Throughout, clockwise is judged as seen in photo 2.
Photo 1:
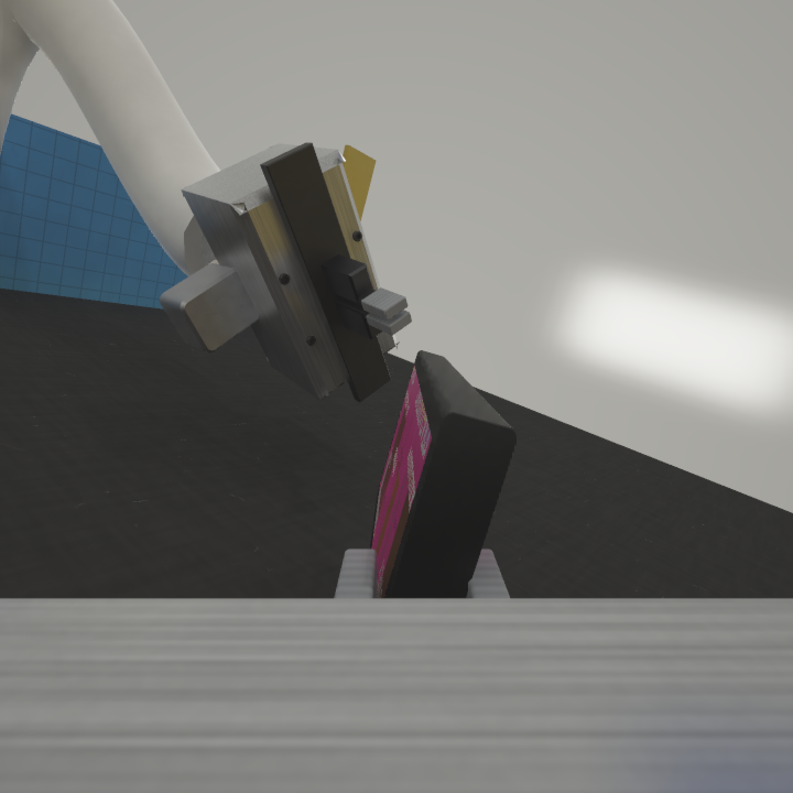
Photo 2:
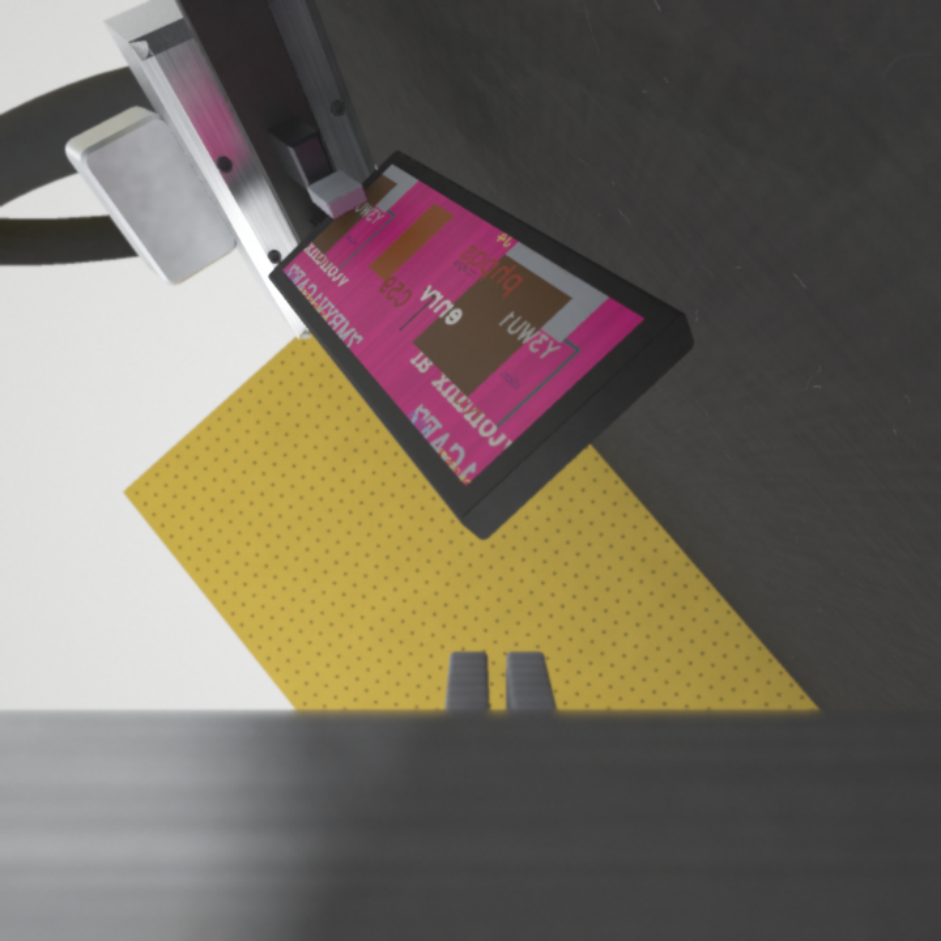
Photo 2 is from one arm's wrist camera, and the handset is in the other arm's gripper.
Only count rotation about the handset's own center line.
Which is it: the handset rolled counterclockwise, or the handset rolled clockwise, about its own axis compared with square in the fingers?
counterclockwise
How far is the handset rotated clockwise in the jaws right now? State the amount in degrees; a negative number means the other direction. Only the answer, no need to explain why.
-16
